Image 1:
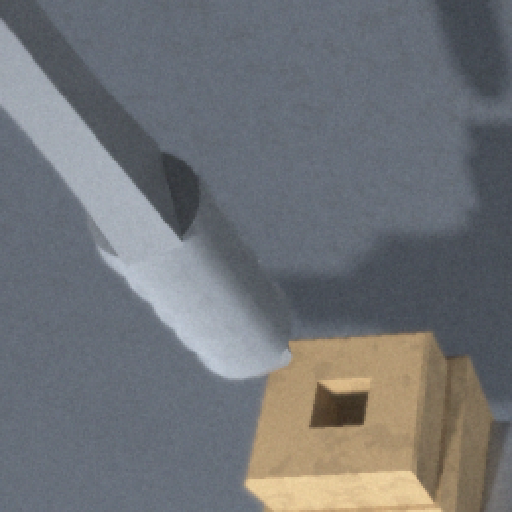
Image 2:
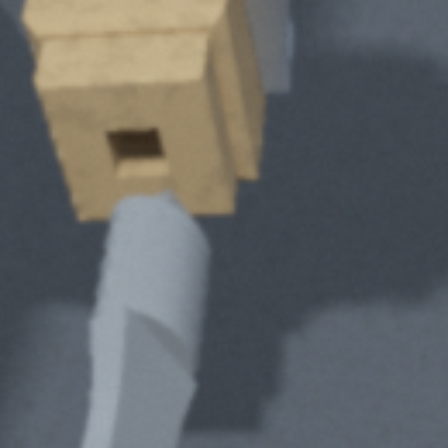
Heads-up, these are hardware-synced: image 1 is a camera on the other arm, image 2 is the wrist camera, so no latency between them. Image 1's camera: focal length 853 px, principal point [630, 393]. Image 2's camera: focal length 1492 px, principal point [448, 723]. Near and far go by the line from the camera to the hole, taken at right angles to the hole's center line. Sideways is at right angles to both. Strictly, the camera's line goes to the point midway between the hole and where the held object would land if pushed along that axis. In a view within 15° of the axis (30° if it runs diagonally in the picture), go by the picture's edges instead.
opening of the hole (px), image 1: [340, 402]
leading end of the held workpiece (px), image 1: [271, 360]
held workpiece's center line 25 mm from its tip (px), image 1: [57, 97]
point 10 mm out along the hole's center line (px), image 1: [290, 334]
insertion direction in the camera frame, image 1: [0.07, 0.49, 0.87]
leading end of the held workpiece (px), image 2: [166, 203]
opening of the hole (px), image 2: [137, 152]
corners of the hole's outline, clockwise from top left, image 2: [104, 130], [158, 127], [169, 174], [117, 177]
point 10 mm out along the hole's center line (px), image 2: [124, 231]
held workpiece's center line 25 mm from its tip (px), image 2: [133, 427]
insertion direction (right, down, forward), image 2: [-0.01, -0.84, 0.54]
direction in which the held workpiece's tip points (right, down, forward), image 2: [-0.01, -0.84, 0.54]
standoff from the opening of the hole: 6.4 mm
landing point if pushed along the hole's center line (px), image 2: [174, 154]
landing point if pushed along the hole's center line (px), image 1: [304, 401]
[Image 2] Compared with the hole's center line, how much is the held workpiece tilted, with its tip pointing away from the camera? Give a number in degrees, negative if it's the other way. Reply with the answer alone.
0
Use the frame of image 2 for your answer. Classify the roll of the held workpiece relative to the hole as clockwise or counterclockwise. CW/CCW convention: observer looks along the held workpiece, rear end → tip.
counterclockwise
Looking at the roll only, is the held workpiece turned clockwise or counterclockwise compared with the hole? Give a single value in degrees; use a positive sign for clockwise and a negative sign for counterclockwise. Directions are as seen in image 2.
-24
